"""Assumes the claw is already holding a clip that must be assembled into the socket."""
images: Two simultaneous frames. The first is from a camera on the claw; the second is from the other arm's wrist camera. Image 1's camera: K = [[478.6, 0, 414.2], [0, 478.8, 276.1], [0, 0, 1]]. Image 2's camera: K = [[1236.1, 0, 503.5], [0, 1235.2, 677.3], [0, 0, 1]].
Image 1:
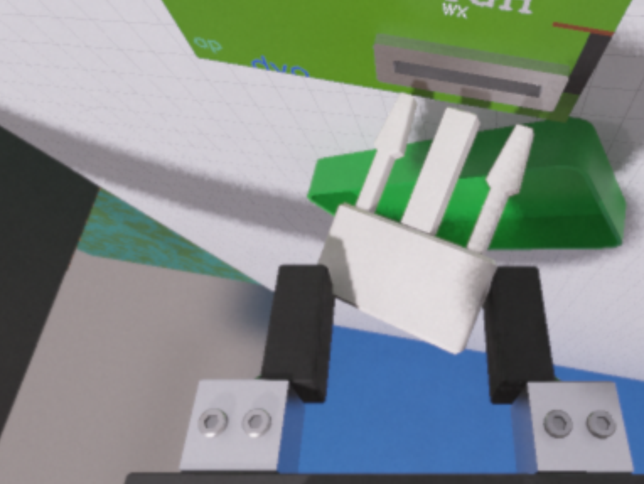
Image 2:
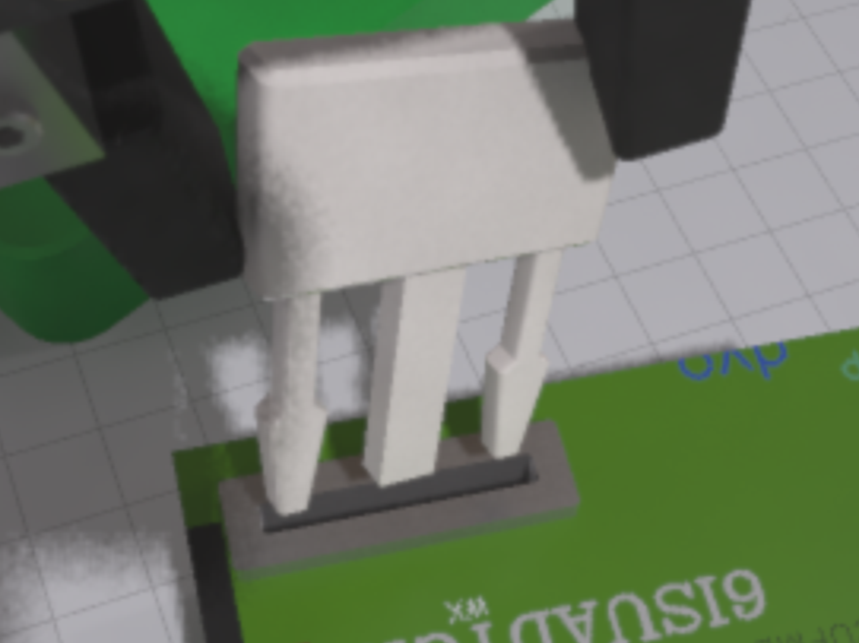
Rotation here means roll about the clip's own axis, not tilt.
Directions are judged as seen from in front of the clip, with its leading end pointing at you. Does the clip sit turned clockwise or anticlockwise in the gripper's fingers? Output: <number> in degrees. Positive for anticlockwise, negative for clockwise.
-20.6
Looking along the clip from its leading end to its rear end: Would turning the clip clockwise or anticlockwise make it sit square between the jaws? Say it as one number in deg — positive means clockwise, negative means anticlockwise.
-20.6
